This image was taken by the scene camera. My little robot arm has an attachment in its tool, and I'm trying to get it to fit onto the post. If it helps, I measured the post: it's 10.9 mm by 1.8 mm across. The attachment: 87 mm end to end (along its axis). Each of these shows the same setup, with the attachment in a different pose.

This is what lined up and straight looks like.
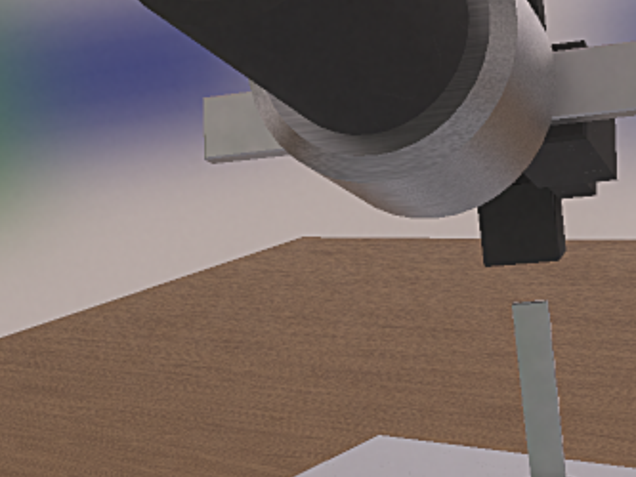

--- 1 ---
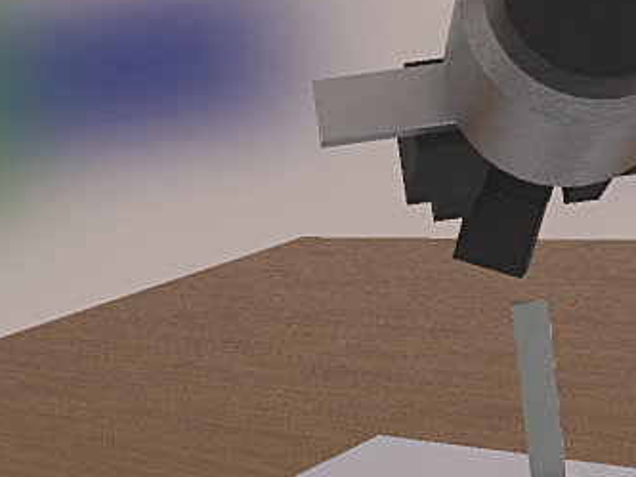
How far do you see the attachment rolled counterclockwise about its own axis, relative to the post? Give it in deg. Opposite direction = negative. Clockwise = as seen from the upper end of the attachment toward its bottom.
1
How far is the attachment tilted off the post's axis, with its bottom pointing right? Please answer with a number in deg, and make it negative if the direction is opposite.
-21

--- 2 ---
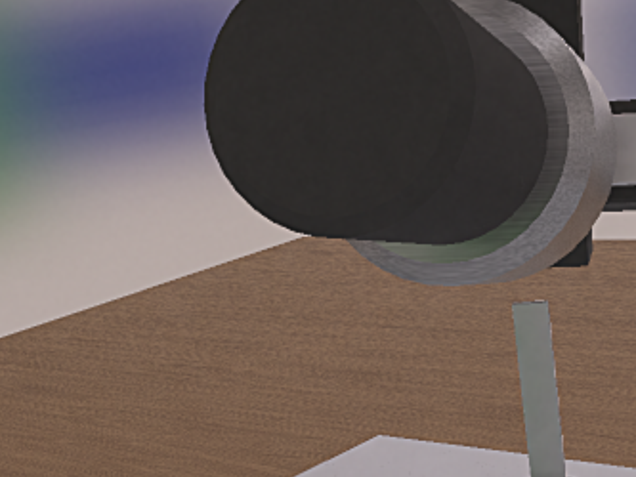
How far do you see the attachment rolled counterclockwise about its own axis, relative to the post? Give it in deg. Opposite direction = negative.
1
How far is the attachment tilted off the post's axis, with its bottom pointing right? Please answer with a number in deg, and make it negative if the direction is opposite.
-2
